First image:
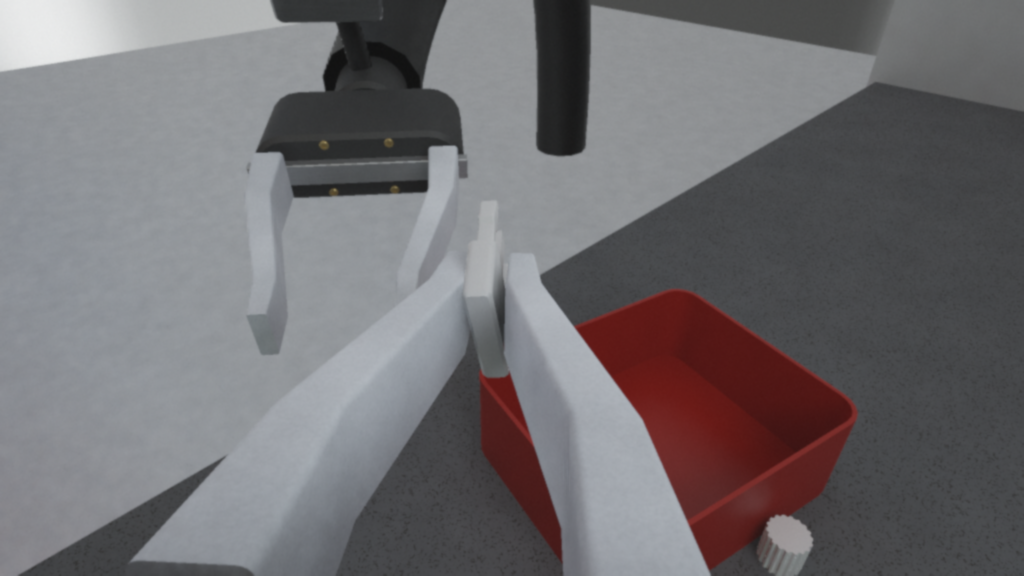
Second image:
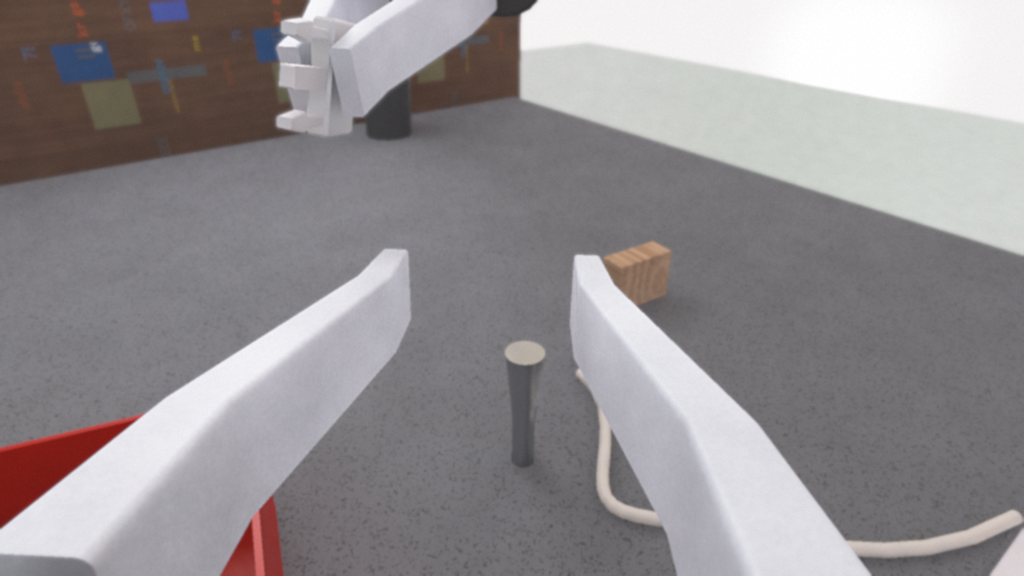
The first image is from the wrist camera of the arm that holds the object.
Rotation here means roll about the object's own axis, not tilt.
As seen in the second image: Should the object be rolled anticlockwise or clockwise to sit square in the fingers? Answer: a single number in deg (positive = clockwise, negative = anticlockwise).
-7
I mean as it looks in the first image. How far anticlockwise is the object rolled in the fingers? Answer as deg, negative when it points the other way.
7
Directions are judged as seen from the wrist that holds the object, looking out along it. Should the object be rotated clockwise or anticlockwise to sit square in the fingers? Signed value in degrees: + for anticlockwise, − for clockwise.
-7
